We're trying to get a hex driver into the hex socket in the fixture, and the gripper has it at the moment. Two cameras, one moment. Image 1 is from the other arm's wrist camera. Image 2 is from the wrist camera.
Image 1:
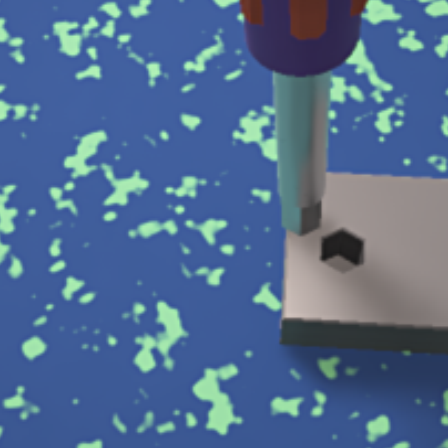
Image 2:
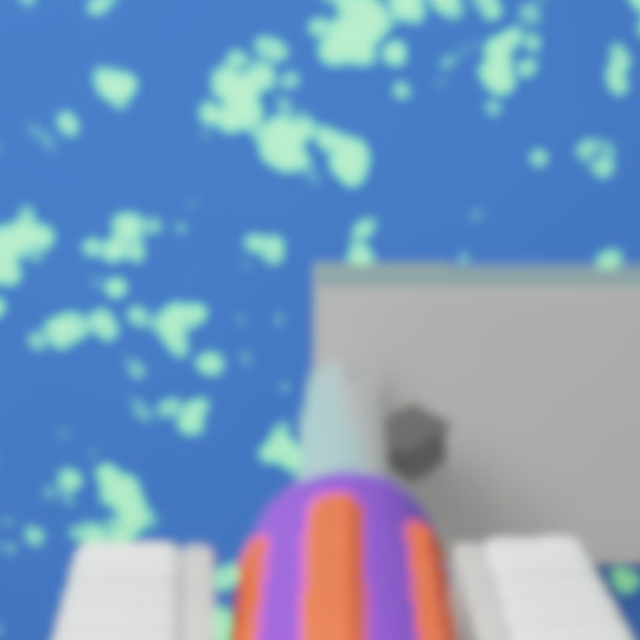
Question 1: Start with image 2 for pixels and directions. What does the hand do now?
Tilt the hex driver's tail end 3 deg right, pivoting on its leading end. Shift the hex driver 5.9 mm right and 8.0 mm away from the camera. Then push it straight in.
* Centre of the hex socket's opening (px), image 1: [343, 250]
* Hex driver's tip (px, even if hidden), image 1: [301, 219]
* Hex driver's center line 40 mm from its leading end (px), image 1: [302, 61]
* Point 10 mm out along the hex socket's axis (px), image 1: [349, 221]
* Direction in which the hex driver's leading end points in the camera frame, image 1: [0.06, 0.38, 0.92]
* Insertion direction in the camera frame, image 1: [0.00, 0.38, 0.93]
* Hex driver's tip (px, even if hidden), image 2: [342, 393]
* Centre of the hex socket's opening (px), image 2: [413, 444]
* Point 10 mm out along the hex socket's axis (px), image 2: [424, 476]
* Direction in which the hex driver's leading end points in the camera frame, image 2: [0.09, -0.17, 0.98]
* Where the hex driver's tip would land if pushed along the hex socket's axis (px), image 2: [342, 392]
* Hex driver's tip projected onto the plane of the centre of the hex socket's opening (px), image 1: [301, 220]
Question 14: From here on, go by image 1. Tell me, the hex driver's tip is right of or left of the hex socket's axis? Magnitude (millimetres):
Left, 8.6 mm
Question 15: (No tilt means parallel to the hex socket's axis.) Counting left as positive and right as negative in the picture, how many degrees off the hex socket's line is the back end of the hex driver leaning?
4°
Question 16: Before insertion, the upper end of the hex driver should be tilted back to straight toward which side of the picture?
Right
